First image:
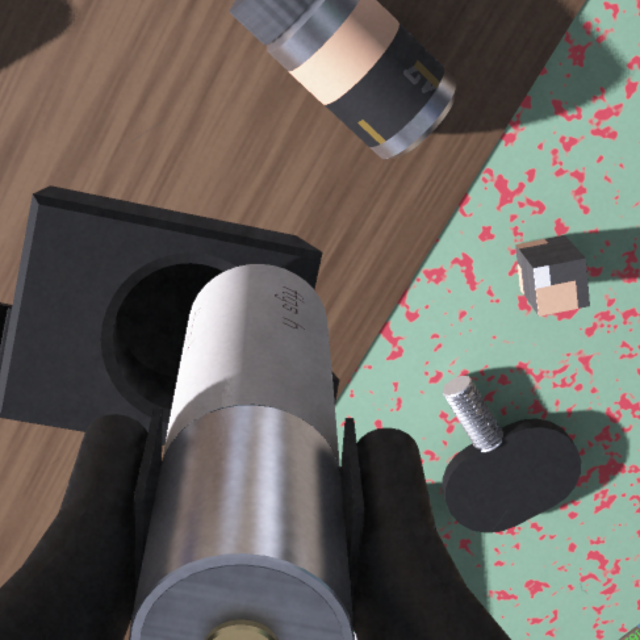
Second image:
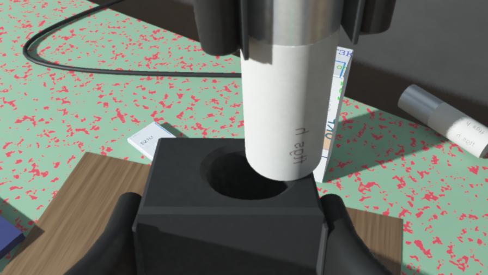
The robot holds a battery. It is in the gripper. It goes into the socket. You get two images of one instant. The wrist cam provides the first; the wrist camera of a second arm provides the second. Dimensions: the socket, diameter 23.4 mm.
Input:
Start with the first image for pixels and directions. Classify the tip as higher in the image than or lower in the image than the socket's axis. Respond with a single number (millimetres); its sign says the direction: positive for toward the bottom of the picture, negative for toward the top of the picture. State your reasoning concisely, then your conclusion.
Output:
Tip at (258, 327), socket at (189, 340)
Gap along the axis ≈ 3.0 mm
Pushed straight in, it lands at (256, 324)
Its miss has a component of 14.6 px toward the top of the picture
Scale that way ≈ 6.41 px/mm
Offset = 14.6 / 6.41 = 2.3 mm
Final answer: -2.3
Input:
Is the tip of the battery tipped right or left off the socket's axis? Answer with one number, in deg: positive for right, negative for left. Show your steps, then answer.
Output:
Tip at (258, 327)
50 mm back along its center line: (248, 521)
If it were straight, that would be at (306, 406)
The difference has a component of 55.8 px left
At about 9.22 px/mm, that's 55.8 / 9.22 = 6.1 mm
Its back end leans asin(6.1 / 50) = 7° that way, so its tip points right
Final answer: +7
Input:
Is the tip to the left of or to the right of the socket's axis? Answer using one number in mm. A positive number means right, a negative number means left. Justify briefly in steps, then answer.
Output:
Tip at (258, 327), socket at (189, 340)
Gap along the axis ≈ 3.0 mm
Pushed straight in, it lands at (256, 324)
Its miss has a component of 67.0 px right
Scale that way ≈ 6.51 px/mm
Offset = 67.0 / 6.51 = 10.3 mm
Final answer: +10.3
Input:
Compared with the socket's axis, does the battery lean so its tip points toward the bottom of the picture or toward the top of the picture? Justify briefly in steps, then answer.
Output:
Tip at (258, 327)
50 mm back along its center line: (248, 521)
If it were straight, that would be at (306, 406)
The difference has a component of 118.6 px toward the bottom of the picture
At about 8.97 px/mm, that's 118.6 / 8.97 = 13.2 mm
Its back end leans asin(13.2 / 50) = 15° that way, so its tip points toward the top of the picture
Final answer: up
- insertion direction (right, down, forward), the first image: [-0.13, -0.15, 0.98]
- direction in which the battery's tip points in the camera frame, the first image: [0.00, -0.41, 0.91]
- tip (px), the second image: (283, 151)
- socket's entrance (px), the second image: (249, 168)
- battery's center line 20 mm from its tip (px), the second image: (286, 97)
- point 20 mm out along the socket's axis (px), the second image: (251, 102)
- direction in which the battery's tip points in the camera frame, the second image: [0.04, 0.67, 0.74]
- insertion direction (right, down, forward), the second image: [-0.02, 0.86, 0.51]
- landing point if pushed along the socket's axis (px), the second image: (283, 160)
